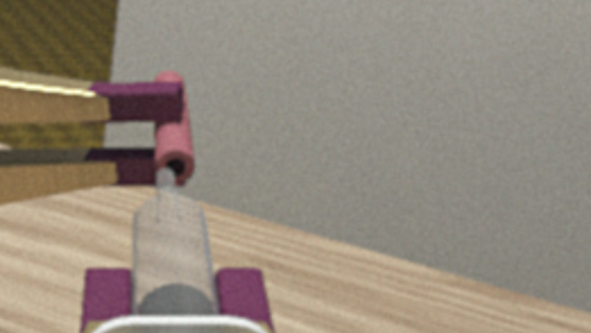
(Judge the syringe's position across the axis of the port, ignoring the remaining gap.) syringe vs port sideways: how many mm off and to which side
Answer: 2 mm, left

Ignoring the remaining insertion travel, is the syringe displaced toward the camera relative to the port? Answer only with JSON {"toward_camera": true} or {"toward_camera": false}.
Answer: {"toward_camera": true}

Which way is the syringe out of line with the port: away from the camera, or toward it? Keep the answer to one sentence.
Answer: It is out of line toward the camera.
